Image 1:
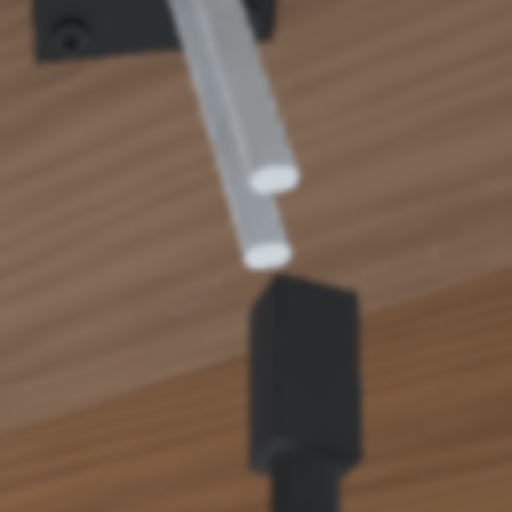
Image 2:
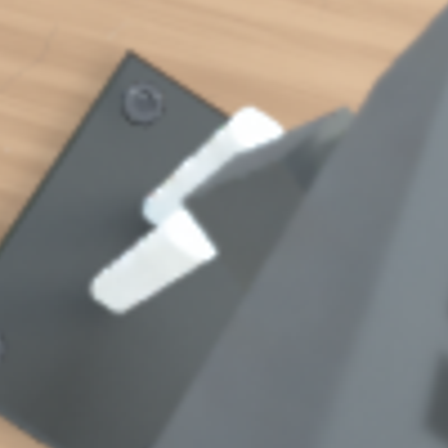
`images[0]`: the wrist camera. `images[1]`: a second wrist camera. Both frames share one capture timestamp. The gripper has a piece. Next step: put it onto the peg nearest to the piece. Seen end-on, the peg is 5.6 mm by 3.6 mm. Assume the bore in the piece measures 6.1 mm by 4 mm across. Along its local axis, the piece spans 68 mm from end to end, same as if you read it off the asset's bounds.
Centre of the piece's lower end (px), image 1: (303, 299)
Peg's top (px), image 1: (274, 179)
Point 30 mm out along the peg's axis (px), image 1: (333, 364)
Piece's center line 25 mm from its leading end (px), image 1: (305, 501)
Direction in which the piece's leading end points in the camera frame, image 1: [0.05, -0.90, 0.44]
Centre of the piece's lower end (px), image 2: (240, 221)
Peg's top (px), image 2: (194, 234)
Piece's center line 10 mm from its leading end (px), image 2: (291, 202)
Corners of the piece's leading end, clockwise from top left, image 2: (176, 201), (238, 150), (302, 239), (242, 292)
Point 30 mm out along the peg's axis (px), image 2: (252, 193)
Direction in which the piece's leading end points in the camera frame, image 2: [-0.44, 0.28, 0.85]
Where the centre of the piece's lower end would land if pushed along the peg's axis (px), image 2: (201, 246)
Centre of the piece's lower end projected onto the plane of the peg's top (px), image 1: (264, 176)
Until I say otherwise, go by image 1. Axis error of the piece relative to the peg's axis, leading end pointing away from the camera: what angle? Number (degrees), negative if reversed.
-6.4
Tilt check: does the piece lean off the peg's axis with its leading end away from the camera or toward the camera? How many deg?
Toward, 6.4 degrees
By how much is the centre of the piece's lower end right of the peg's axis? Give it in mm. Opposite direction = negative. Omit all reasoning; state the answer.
-1.0
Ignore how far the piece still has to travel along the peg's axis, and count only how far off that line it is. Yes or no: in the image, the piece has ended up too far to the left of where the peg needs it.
Yes
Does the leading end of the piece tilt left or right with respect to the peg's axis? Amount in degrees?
Right, 13.7 degrees
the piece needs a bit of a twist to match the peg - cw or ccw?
ccw
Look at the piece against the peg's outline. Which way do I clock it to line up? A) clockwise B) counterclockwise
B
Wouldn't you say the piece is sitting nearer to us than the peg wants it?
Yes
